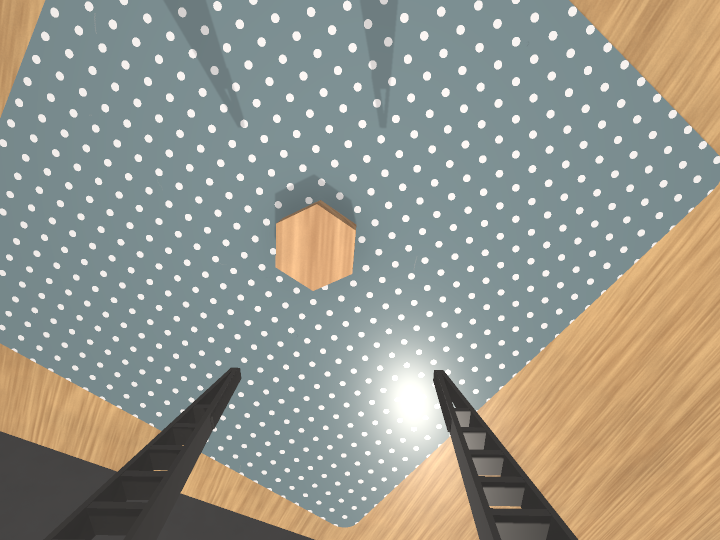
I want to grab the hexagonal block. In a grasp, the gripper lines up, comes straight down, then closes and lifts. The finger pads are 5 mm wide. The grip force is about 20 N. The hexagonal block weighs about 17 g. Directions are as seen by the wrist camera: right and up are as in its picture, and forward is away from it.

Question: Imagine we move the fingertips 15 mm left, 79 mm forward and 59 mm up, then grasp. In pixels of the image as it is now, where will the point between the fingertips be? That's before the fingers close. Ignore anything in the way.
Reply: (319, 234)

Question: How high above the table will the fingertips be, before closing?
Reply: 8 mm

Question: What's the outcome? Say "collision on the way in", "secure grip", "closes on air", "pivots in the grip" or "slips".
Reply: secure grip
